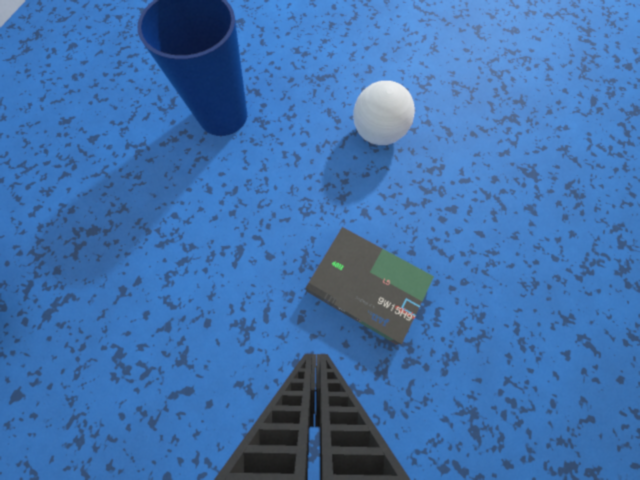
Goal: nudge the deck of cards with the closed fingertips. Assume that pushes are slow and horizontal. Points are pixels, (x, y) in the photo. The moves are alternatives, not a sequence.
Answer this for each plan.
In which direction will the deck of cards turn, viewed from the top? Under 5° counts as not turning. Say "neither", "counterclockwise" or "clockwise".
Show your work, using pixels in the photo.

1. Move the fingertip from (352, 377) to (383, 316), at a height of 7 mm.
Center of mass: (368, 284)
Looking along the push, its line passes 25 mm right of the center of mass.
Pushing on the right turns it counterclockwise.
Answer: counterclockwise

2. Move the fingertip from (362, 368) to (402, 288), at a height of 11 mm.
Center of mass: (368, 284)
Looking along the push, its line passes 28 mm right of the center of mass.
Pushing on the right turns it counterclockwise.
Answer: counterclockwise

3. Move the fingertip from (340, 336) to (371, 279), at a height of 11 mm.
Center of mass: (368, 284)
The line of the push goes through the center of mass.
That leaves almost no lever to turn it.
Answer: neither

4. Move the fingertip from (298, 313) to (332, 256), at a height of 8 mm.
Center of mass: (368, 284)
Looking along the push, its line passes 42 mm left of the center of mass.
Pushing on the left turns it clockwise.
Answer: clockwise

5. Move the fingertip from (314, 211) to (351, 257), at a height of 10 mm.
Center of mass: (368, 284)
Looking along the push, its line passes 2 mm left of the center of mass.
That leaves almost no lever to turn it.
Answer: neither

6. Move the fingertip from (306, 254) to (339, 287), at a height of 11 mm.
Center of mass: (368, 284)
Looking along the push, its line passes 22 mm right of the center of mass.
Pushing on the right turns it counterclockwise.
Answer: counterclockwise

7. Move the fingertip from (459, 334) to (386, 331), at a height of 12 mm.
Center of mass: (368, 284)
Looking along the push, its line passes 42 mm left of the center of mass.
Pushing on the left turns it clockwise.
Answer: clockwise

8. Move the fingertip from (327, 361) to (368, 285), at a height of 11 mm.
Center of mass: (368, 284)
The line of the push goes through the center of mass.
That leaves almost no lever to turn it.
Answer: neither
